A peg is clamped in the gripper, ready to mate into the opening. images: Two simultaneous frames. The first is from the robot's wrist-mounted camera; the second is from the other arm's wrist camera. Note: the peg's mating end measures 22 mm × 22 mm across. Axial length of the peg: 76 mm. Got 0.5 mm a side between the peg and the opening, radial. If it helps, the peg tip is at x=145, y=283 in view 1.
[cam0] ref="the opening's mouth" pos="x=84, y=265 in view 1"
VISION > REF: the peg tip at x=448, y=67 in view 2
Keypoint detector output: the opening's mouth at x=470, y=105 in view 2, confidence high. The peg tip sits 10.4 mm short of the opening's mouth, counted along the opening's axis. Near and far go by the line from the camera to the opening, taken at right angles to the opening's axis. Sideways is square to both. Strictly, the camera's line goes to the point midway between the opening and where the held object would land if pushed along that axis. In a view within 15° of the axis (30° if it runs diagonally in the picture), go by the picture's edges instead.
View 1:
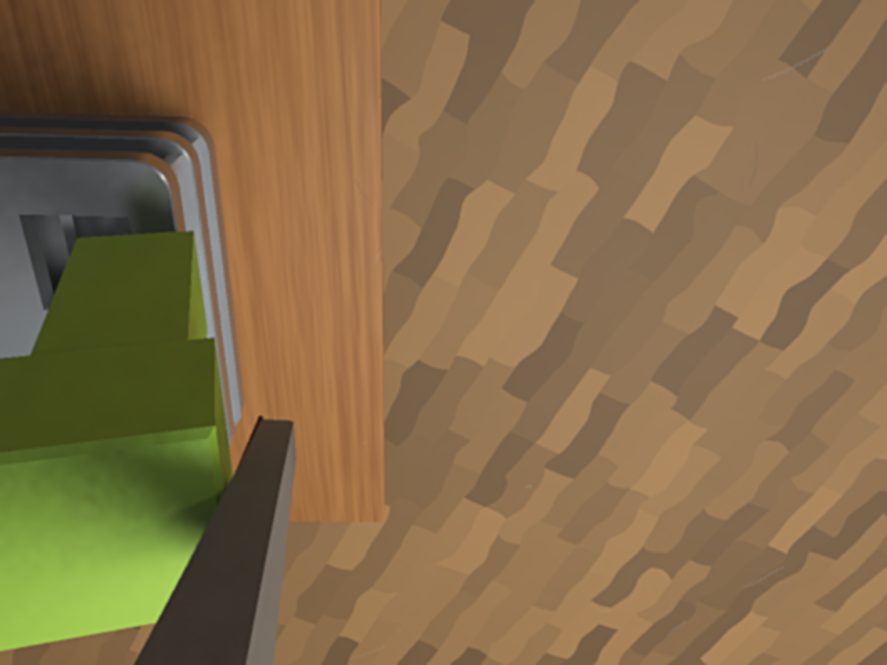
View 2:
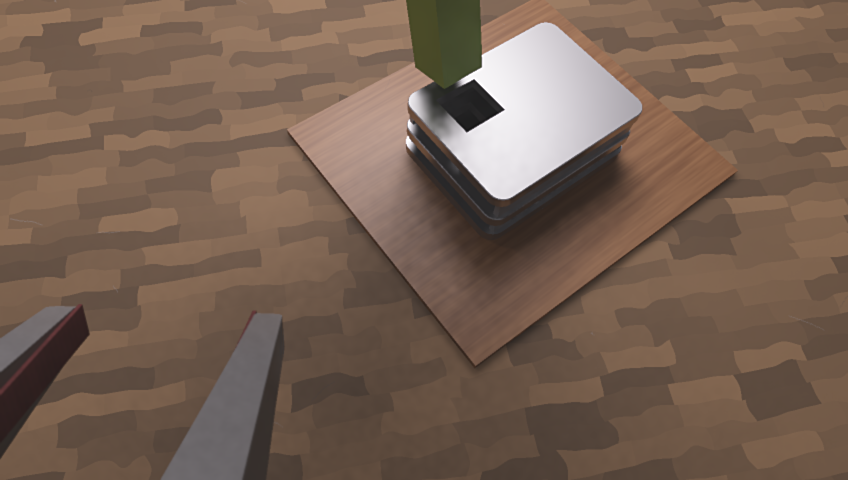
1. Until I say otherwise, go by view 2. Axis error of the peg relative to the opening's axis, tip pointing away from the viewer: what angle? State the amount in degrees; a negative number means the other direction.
-10

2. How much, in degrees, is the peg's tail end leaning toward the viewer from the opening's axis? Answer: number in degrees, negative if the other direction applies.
-10

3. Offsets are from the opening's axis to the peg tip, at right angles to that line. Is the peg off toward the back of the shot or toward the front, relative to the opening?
Toward the back

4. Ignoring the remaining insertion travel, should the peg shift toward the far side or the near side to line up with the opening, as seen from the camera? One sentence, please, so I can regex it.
It should shift toward the near side.

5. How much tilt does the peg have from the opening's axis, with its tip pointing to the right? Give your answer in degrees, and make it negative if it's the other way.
+10

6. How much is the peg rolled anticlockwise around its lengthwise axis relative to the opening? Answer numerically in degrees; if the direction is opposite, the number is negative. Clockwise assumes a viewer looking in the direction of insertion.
0

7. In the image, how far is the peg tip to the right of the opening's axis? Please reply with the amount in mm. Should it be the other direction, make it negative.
-12
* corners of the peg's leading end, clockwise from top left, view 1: x=77, y=238, x=193, y=230, x=207, y=325, x=98, y=335
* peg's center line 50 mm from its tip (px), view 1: x=121, y=423
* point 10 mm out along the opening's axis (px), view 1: x=65, y=285
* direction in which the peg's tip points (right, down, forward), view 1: [-0.26, -0.48, 0.84]
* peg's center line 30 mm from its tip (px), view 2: x=443, y=7
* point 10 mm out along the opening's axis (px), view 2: x=473, y=90
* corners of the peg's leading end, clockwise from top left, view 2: x=415, y=67, x=452, y=47, x=482, y=67, x=444, y=88
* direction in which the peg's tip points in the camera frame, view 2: [0.10, 0.63, 0.77]
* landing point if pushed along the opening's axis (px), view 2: x=446, y=83
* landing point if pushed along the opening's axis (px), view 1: x=161, y=263

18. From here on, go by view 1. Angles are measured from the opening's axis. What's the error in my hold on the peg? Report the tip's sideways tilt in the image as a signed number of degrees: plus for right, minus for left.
-10°

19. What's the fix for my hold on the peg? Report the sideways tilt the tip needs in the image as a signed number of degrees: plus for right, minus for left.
10°
